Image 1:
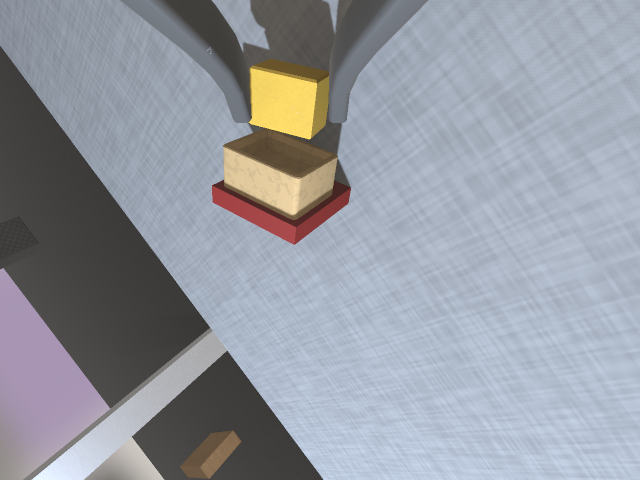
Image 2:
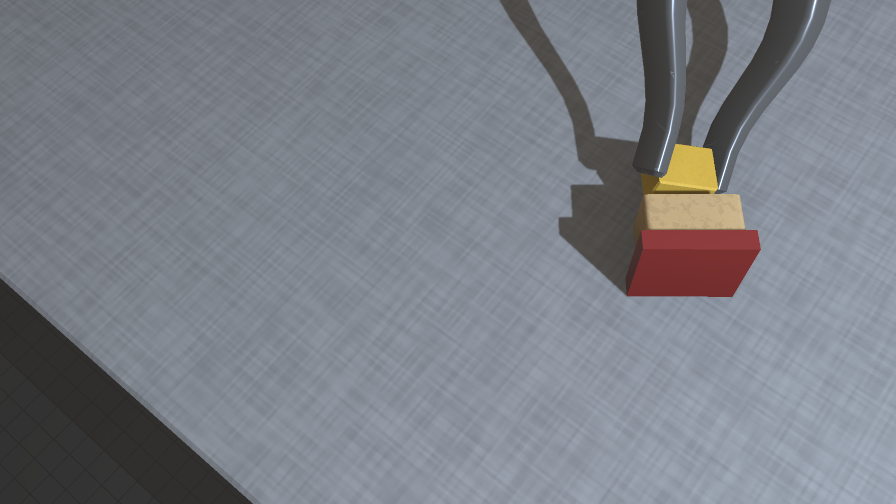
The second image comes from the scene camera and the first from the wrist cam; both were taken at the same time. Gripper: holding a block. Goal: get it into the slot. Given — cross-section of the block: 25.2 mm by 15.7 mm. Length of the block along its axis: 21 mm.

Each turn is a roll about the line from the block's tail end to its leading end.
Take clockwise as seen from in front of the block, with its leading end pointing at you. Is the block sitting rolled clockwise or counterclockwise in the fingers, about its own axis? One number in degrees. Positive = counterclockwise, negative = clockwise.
20
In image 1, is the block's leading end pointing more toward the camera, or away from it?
Away
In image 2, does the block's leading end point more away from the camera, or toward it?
Toward
